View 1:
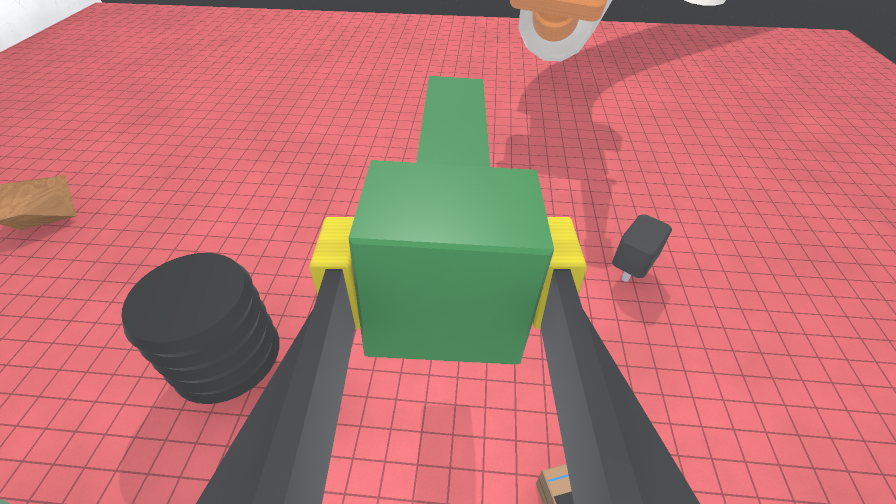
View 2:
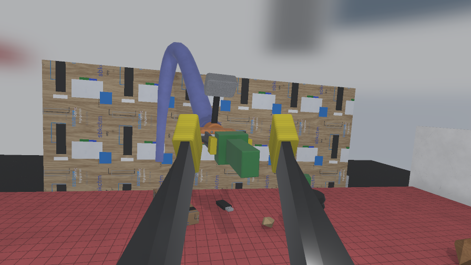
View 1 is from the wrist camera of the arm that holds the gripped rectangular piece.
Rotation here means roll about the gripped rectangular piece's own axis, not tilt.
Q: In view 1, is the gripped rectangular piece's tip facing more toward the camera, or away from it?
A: Away
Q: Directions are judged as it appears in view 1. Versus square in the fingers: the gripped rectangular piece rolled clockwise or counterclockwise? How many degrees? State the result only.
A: Clockwise, 3°
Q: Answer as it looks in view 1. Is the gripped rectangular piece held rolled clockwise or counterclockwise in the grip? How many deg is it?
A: Clockwise, 3°
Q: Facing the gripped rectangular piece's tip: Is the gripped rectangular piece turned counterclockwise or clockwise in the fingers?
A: Counterclockwise
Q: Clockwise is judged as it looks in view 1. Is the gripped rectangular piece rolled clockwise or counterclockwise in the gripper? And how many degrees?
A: Clockwise, 3°
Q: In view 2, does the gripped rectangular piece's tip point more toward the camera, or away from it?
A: Toward
